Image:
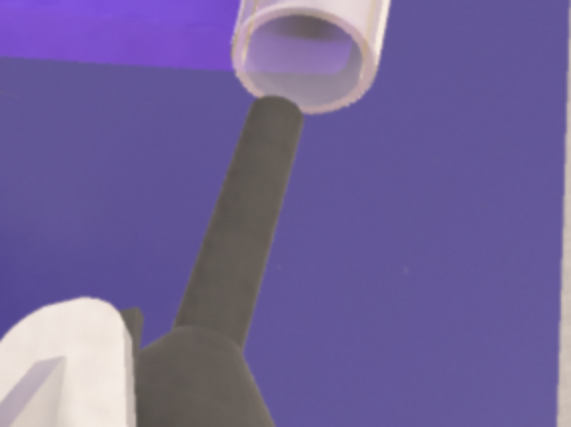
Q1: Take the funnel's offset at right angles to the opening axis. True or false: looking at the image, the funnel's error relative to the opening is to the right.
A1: False
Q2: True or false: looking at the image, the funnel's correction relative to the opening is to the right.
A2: True
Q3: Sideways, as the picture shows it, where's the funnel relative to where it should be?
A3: Too far left
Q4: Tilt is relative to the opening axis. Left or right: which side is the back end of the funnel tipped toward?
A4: Left
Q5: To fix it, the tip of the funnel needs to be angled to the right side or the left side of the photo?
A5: It needs to be angled to the left side.
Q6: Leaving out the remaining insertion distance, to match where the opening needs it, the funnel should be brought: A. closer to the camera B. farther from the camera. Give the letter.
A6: A
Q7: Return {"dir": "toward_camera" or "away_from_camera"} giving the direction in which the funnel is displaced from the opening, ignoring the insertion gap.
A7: {"dir": "away_from_camera"}
